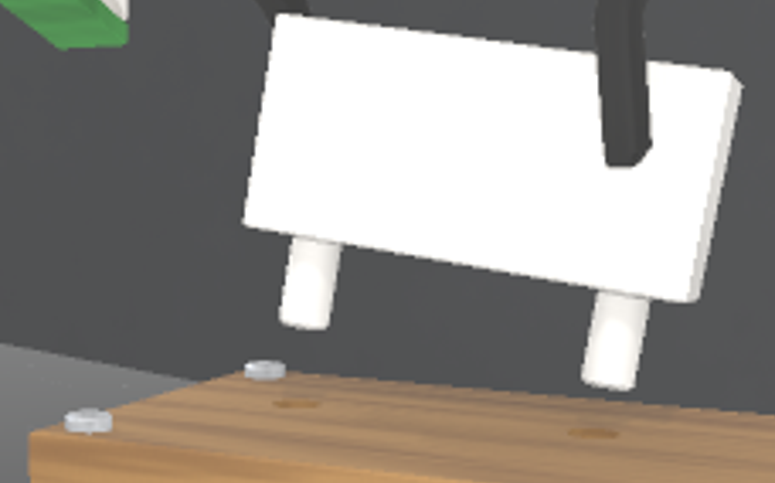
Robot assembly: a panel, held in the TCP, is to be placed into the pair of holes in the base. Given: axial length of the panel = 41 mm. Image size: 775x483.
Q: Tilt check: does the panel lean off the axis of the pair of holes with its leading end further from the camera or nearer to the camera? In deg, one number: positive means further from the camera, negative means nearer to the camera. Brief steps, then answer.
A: If it were straight, the panel would be seen about 82° from end-on
It's seen about 85° from end-on
Its back end leans 85 - 82 = 3° further from the camera, so its leading end points nearer to the camera
Answer: -3
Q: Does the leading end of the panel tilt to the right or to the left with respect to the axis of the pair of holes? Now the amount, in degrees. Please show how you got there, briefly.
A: Leading end at [449, 355]
30 mm back along its center line: [490, 130]
If it were straight, that would be at [456, 127]
The difference has a component of 34.1 px to the right
At about 7.73 px/mm, that's 34.1 / 7.73 = 4.4 mm
Its back end leans asin(4.4 / 30) = 8° that way, so its leading end points to the left
Answer: left, 8°
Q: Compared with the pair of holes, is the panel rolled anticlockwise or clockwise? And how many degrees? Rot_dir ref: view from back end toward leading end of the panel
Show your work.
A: Across its leading end, its midline runs from [281, 322] to [631, 391]
Matched to the pair of holes, that would run from [288, 322] to [626, 392]
So it's rolled about 6° anticlockwise
Answer: anticlockwise, 6°
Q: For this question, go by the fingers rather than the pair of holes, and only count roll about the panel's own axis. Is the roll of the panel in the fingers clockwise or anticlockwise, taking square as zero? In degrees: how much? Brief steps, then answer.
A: Across its leading end, its midline runs from [281, 322] to [631, 391]
Square in the fingers, that would run from [316, 323] to [604, 393]
So it's rolled about 23° anticlockwise
Answer: anticlockwise, 23°
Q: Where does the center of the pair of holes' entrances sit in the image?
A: [438, 418]
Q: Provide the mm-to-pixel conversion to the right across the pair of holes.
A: 7.5
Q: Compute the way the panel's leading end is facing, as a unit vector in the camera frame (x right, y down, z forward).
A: [-0.16, 0.97, 0.16]
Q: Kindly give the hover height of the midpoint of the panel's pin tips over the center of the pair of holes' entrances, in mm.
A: 8.2 mm
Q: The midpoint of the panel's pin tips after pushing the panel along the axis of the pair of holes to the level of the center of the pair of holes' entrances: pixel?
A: [447, 415]
